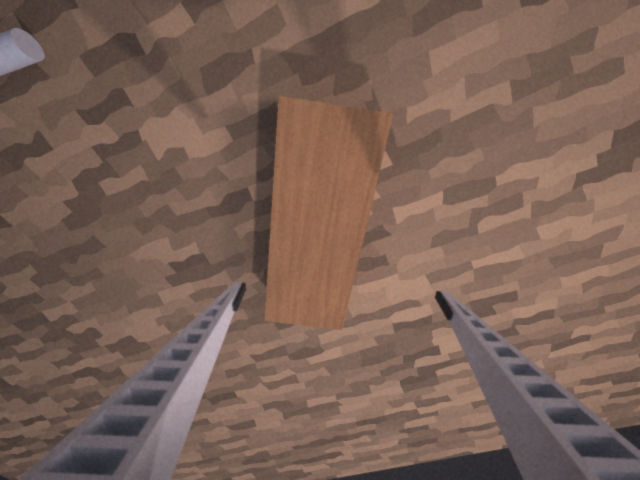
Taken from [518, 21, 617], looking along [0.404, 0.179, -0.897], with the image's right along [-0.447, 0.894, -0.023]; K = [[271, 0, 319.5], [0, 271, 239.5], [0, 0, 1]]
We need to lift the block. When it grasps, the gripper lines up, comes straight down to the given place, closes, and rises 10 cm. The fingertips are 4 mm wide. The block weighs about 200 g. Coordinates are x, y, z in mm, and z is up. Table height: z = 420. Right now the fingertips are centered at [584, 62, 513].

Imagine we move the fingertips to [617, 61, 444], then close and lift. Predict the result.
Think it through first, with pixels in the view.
Open fingertips: [254, 263] and [373, 268]
Their height above the table: 24 mm
Way in: clear.
The fingers overlap it by 10 mm from their tips.
Width at the pads: 62 mm
Once gripped, the pads press on it about 5° from head-on.
Weight: about 200 g
Center of mass: [317, 226], 29 mm horizontally from the middle of where it's gripped
The pads can hold that.
Answer: It's held firmly, and lifts cleanly.
